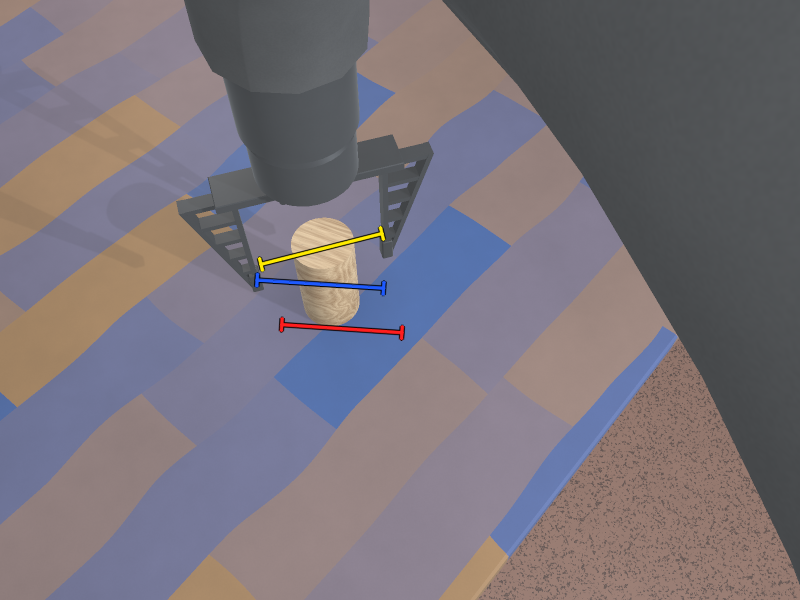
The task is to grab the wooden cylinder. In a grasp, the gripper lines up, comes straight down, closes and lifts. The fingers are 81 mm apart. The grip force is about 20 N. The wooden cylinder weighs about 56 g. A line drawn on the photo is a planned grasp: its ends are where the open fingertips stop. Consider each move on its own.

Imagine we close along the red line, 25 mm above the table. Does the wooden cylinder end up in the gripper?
No.

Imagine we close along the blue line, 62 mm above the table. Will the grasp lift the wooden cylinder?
No
